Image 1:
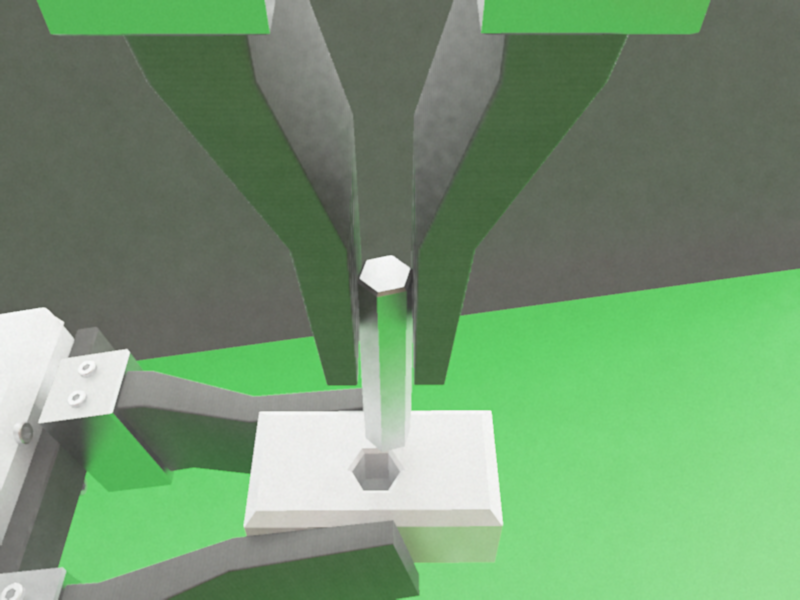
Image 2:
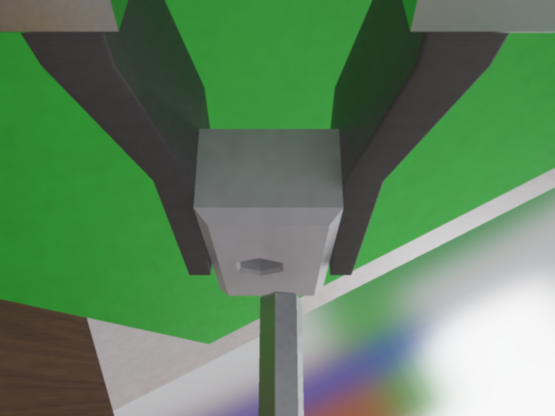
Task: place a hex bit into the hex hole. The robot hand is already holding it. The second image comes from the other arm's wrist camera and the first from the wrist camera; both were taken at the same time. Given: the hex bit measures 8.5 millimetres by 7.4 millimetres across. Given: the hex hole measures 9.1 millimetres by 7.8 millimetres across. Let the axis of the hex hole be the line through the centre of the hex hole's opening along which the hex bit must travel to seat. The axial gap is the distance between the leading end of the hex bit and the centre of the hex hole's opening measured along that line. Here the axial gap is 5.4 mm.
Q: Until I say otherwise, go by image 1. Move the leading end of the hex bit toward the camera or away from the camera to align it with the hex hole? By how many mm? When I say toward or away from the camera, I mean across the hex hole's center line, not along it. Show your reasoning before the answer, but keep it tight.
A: Image 1: tip at [388, 434], hex hole at [376, 469]
Image 2: tip at [281, 296], hex hole at [259, 267]
Let g be the gap along the axis, d the offset away from image 1's camera, and s the offset to the right in image 1
s ≈ 2.4 mm
In image 1 it looks 6.2 mm out along the axis: 0.5 g + 0.87 d - 0.01 s = 6.2
In image 2 it looks 5.8 mm out along the axis: 0.95 g - 0.02 d + 0.33 s = 5.8
Solving: g = 5.4 mm, d = 4.1 mm
Final answer: toward, 4.1 mm

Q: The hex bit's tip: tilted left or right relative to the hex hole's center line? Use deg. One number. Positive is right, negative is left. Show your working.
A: Tip at [388, 434]
30 mm back along its center line: [386, 327]
If it were straight, that would be at [386, 327]
The difference has a component of 0.0 px left
At about 6.51 px/mm, that's 0.0 / 6.51 = 0.0 mm
Its tail end leans asin(0.0 / 30) = 0° that way
Final answer: 0

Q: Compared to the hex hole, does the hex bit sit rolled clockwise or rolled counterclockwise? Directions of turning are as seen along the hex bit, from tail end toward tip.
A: counterclockwise
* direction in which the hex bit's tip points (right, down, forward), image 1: [0.00, 0.67, 0.74]
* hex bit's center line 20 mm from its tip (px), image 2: [281, 402]
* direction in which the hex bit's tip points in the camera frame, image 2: [0.00, -0.90, 0.43]
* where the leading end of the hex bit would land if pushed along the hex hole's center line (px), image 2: [280, 270]
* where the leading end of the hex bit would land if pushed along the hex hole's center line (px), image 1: [388, 449]

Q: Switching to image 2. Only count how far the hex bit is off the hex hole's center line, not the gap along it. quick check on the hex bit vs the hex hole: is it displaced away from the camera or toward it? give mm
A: away from the camera, 2.2 mm

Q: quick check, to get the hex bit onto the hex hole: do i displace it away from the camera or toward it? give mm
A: toward the camera, 2.2 mm
